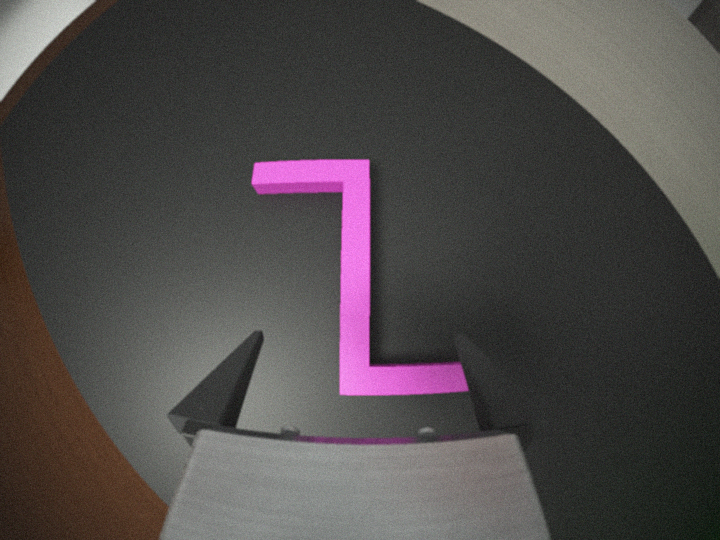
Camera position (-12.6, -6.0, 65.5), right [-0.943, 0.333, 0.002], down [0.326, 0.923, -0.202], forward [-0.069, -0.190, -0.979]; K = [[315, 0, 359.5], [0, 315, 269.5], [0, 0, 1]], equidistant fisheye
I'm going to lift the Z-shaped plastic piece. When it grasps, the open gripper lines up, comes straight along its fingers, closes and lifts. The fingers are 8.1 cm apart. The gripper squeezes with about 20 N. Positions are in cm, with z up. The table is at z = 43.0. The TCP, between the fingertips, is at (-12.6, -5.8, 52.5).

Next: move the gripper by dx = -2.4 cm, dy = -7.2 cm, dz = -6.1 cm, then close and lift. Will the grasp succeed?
No.

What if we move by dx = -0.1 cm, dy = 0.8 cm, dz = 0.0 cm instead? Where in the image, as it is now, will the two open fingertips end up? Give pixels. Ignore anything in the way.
(270, 352) and (462, 354)

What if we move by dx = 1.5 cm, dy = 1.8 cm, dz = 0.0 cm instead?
(245, 385) and (436, 390)
